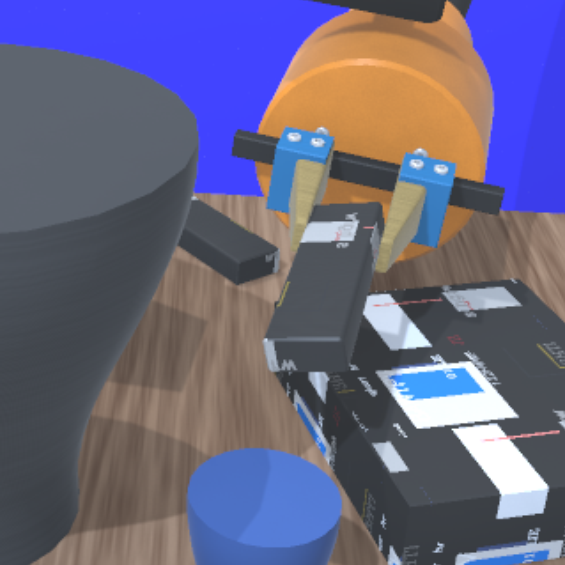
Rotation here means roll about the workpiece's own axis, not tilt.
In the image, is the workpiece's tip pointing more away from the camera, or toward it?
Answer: toward
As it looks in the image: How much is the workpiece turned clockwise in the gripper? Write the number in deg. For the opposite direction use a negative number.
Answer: -18
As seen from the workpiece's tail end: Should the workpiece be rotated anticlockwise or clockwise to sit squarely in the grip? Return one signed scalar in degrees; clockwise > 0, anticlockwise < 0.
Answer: -18
